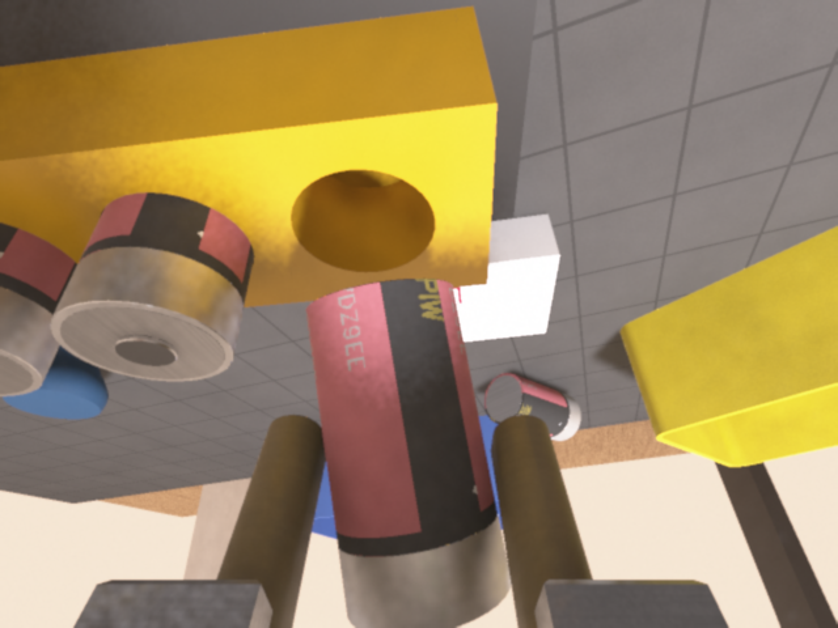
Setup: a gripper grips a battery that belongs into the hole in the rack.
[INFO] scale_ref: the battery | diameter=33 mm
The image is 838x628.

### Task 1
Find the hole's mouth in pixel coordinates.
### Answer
[364, 227]
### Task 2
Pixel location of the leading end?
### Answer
[380, 299]
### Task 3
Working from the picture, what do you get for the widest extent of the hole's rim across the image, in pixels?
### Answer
145 px
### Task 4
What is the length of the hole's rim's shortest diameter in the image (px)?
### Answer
102 px
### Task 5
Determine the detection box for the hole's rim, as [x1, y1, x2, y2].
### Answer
[290, 169, 435, 272]
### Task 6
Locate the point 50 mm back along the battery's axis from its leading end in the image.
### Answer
[419, 535]
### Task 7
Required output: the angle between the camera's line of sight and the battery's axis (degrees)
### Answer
77.2 degrees
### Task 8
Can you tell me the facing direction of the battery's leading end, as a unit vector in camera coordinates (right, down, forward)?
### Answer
[-0.17, -0.97, 0.18]
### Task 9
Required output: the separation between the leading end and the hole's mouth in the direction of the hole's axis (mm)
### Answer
17 mm
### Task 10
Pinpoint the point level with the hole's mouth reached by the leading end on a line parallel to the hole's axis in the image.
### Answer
[380, 243]
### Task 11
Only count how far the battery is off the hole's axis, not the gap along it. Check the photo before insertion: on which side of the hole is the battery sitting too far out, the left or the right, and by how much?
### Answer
The right, 4 mm
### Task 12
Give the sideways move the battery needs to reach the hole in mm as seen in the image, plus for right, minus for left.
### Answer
-4 mm
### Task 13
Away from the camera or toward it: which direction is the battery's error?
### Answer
Away from the camera.
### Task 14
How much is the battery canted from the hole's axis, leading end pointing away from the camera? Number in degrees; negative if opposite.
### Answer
-22.1
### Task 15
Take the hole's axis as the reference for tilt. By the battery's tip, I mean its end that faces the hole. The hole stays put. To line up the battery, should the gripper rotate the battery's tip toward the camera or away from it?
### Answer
Rotate the tip 22.1° away from the camera.
